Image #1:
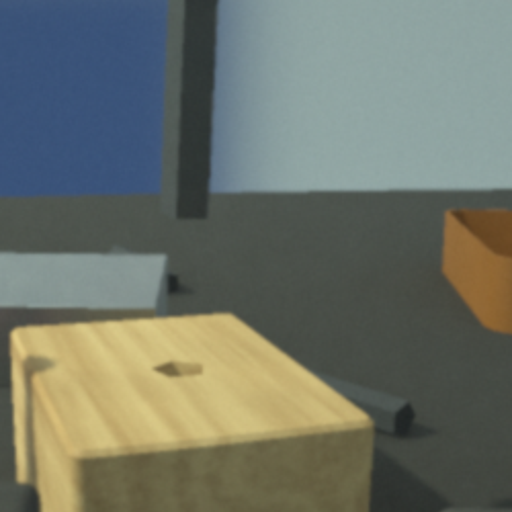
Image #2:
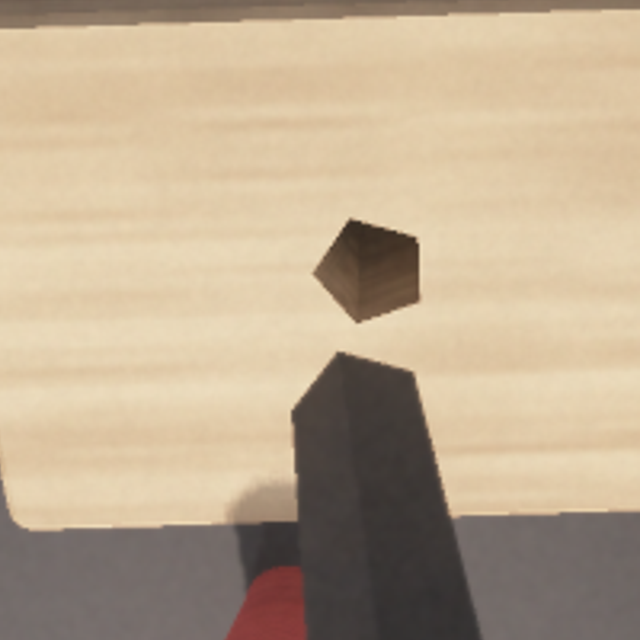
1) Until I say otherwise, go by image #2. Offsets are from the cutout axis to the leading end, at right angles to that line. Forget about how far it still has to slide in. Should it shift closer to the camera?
No

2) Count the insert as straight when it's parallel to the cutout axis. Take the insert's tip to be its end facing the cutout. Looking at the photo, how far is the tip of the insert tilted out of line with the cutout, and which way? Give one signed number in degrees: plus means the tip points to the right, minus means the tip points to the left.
-6°

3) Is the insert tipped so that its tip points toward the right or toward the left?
Its tip points toward the left.

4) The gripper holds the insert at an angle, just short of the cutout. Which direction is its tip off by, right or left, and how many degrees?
Left, 6 degrees

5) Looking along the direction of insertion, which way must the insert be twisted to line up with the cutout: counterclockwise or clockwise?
counterclockwise

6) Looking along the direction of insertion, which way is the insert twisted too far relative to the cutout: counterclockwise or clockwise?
clockwise

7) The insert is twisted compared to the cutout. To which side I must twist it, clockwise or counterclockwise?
Counterclockwise
